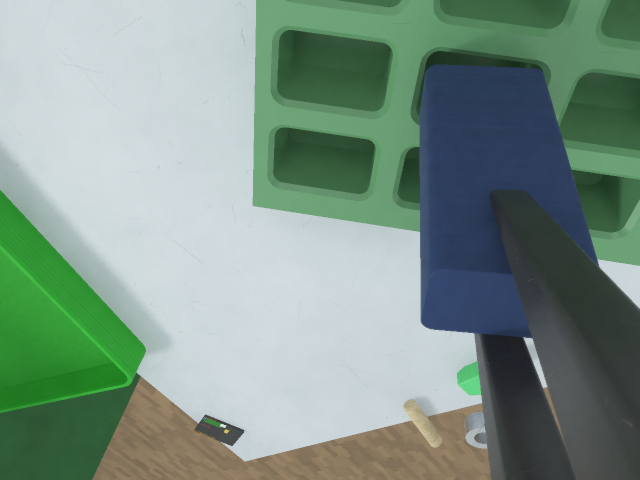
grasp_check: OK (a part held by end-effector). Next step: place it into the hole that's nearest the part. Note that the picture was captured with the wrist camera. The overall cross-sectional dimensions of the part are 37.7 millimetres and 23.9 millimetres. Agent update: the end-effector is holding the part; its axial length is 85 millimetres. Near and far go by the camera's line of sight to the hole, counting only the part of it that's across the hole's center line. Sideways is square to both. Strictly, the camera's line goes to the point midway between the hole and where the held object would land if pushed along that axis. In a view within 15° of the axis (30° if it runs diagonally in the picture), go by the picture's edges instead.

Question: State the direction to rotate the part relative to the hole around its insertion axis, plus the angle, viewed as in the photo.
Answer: clockwise, 5°
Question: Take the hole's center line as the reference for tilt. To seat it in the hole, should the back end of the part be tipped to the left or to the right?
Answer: right
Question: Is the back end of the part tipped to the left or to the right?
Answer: left
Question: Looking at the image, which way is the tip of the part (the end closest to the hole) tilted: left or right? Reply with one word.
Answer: right
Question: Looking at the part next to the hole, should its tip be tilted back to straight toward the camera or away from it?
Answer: Its tip should be tilted back away from the camera.
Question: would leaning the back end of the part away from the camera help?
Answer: no
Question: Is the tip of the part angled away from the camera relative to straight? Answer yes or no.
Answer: no
